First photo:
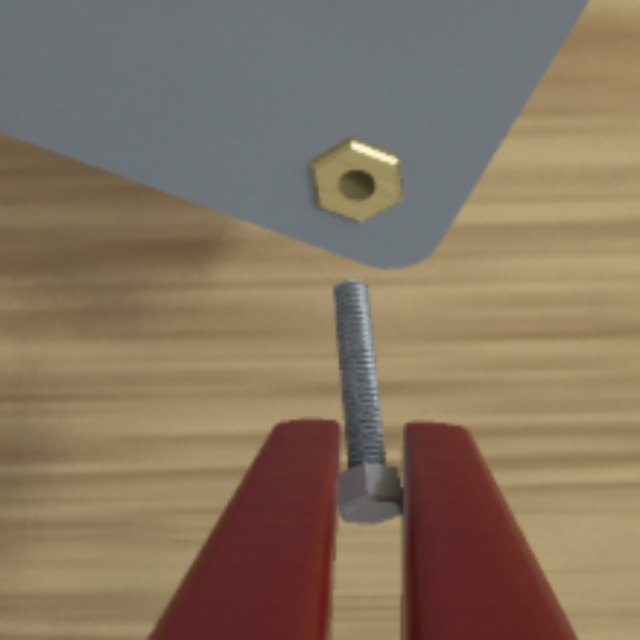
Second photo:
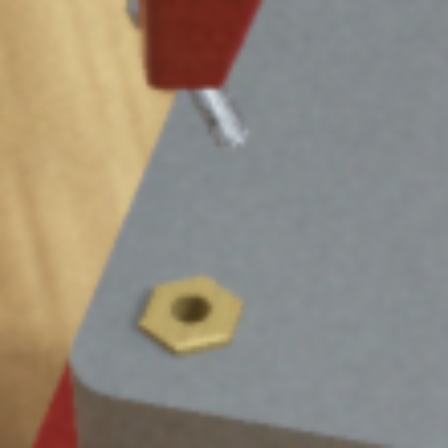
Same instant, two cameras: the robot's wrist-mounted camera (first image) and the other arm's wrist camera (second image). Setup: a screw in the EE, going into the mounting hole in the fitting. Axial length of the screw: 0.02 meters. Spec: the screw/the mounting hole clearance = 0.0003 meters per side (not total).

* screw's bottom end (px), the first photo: (350,287)
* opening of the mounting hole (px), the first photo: (356,185)
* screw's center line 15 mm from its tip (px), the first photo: (366,456)
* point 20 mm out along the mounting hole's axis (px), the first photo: (350,328)
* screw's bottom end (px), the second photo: (232,136)
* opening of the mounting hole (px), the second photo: (190,309)
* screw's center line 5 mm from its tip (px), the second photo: (213,101)
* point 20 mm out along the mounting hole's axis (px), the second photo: (181,141)
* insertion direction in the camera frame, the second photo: [0.06, 0.73, 0.68]
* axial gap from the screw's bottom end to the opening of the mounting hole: 19.9 mm
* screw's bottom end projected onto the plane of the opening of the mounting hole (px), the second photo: (239,302)
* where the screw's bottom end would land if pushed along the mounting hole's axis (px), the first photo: (357,147)
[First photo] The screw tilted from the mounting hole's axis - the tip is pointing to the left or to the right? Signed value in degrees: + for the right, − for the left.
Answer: -7.0
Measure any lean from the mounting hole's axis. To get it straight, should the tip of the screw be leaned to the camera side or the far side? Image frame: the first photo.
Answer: Lean it 17.9° to the far side.
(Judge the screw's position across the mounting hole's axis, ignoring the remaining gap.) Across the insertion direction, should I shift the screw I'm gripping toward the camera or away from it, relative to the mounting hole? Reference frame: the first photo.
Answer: I should shift it away from the camera.
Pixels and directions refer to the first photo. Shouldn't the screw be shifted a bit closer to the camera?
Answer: No
